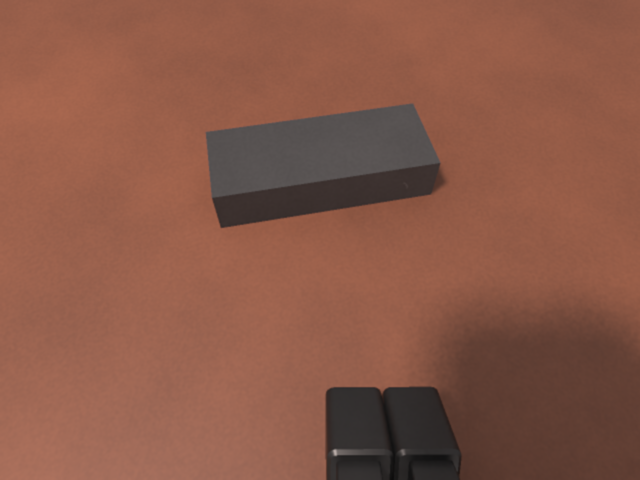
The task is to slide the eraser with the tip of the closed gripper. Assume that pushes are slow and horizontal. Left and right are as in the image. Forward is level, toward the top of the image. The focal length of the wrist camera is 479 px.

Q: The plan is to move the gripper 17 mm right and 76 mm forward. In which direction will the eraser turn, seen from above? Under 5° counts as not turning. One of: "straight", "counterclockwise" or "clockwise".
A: counterclockwise
